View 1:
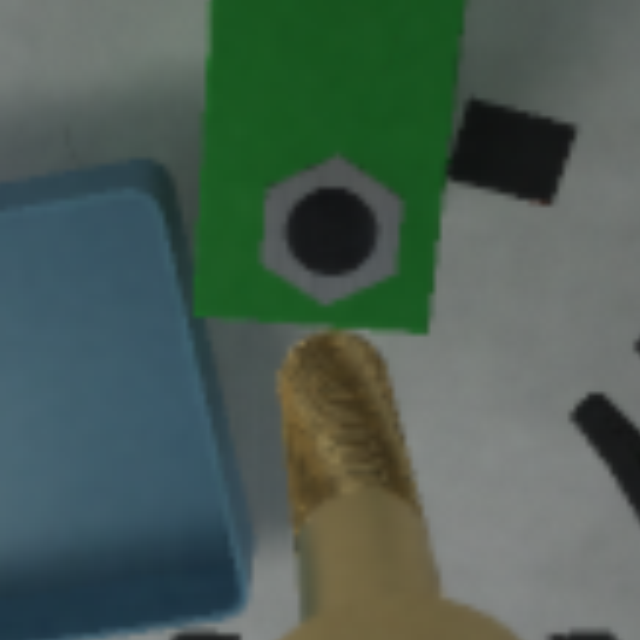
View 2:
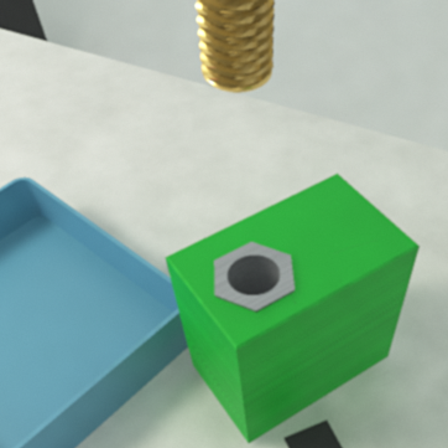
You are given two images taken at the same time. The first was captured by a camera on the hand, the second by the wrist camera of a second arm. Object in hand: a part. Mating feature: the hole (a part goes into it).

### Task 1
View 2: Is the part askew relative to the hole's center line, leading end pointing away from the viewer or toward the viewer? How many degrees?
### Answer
away, 3°
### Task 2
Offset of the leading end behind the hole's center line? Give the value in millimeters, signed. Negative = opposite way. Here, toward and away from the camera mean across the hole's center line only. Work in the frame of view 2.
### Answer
-1
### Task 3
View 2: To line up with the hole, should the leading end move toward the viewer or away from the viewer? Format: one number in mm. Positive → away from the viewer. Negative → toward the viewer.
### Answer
1
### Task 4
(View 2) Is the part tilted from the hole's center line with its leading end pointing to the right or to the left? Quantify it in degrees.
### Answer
left, 2°
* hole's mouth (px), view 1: (331, 232)
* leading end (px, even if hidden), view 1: (332, 377)
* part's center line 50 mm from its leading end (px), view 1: (354, 505)
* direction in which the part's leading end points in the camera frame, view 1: [-0.07, -0.37, 0.93]
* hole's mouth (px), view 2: (253, 274)
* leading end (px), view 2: (237, 71)
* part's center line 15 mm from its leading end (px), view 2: (235, 15)
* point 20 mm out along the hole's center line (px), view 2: (251, 238)
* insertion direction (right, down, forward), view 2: [0.02, 0.54, 0.84]
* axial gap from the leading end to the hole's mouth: 85 mm
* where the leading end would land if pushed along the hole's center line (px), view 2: (252, 276)
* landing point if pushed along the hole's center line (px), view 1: (333, 236)
